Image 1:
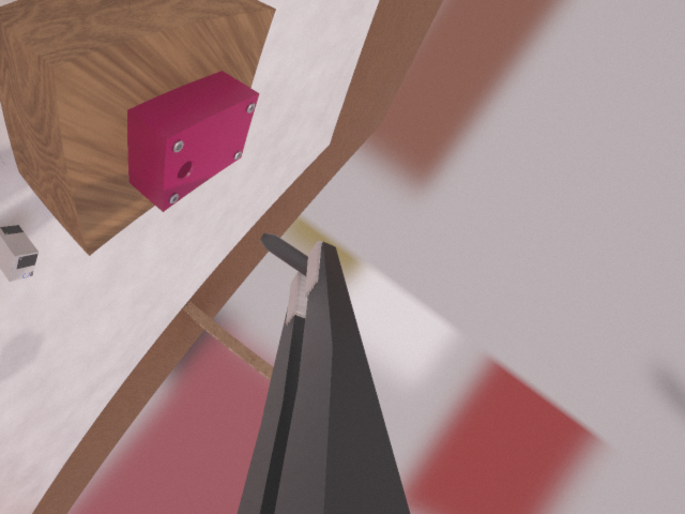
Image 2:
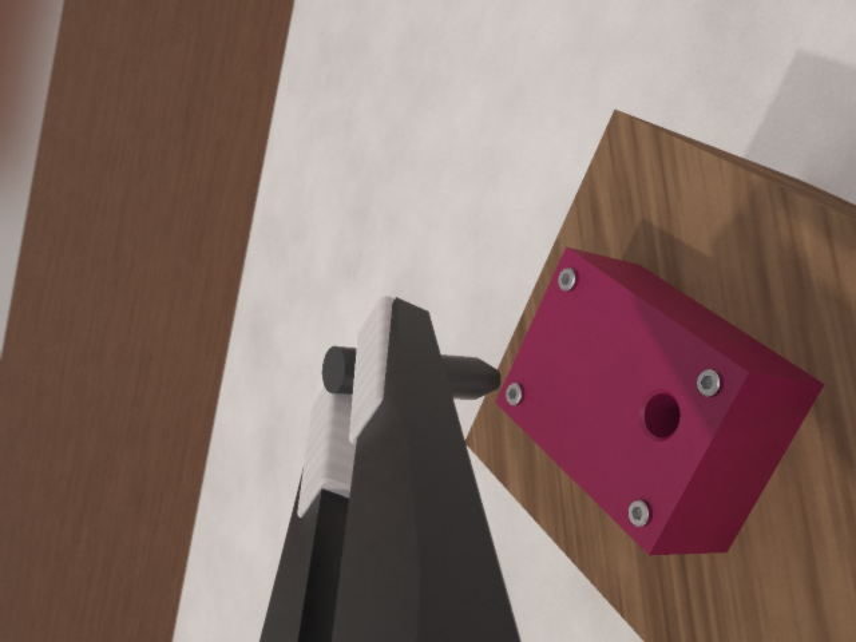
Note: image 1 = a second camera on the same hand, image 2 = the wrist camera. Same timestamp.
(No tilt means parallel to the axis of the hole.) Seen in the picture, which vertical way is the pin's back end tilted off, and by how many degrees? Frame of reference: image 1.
Up, 3°
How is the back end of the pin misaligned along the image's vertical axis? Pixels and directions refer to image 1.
Tilted up
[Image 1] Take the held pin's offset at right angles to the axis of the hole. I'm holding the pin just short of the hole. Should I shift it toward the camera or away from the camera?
I should shift it toward the camera.
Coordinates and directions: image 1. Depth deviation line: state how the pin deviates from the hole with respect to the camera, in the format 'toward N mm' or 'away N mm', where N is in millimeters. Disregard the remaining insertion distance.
away 2.7 mm
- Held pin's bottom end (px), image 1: (263, 236)
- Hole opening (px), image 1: (185, 170)
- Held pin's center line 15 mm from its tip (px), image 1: (294, 258)
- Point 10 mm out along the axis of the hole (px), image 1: (202, 183)
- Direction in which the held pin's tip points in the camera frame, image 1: [-0.83, -0.55, 0.07]
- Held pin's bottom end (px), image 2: (494, 379)
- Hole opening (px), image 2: (659, 415)
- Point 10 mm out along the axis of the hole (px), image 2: (623, 411)
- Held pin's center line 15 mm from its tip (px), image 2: (416, 374)
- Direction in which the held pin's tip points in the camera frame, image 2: [0.82, 0.09, 0.56]
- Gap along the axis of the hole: 43.1 mm
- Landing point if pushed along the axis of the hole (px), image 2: (667, 399)
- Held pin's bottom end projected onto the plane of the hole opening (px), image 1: (185, 176)
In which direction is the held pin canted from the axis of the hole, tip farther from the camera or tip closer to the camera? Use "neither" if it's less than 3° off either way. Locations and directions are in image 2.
neither
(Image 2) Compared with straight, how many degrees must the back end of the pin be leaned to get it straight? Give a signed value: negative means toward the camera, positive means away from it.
-2°
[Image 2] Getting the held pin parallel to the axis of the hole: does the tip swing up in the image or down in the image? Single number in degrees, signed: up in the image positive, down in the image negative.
-2
